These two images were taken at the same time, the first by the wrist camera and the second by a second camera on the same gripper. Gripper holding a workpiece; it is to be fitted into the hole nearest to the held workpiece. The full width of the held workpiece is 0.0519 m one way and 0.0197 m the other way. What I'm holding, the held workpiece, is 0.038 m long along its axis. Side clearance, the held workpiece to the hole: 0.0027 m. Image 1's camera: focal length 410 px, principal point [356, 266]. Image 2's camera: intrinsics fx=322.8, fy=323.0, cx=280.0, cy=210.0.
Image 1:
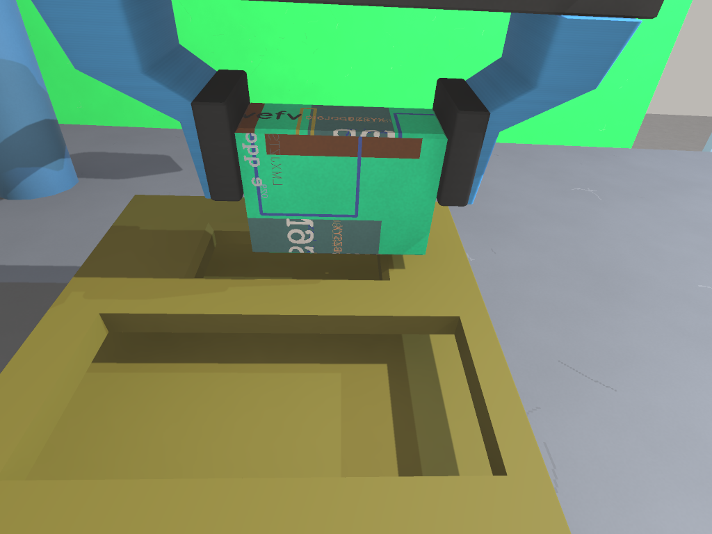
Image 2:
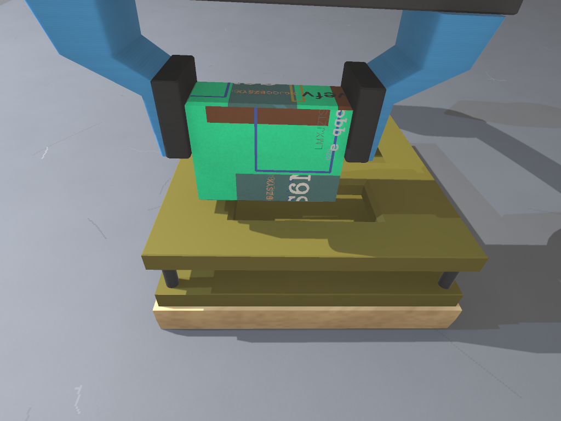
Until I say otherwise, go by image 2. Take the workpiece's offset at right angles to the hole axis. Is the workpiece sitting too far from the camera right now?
No

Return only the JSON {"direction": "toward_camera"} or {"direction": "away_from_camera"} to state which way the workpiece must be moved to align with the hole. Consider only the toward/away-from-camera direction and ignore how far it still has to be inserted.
{"direction": "away_from_camera"}

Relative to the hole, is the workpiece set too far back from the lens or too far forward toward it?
Too far forward toward the lens, 1.6 mm.

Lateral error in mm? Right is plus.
-15.2 mm

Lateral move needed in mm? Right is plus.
15.2 mm

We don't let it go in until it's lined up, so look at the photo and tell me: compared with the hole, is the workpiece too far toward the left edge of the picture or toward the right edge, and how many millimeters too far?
Toward the left edge, 15.2 mm
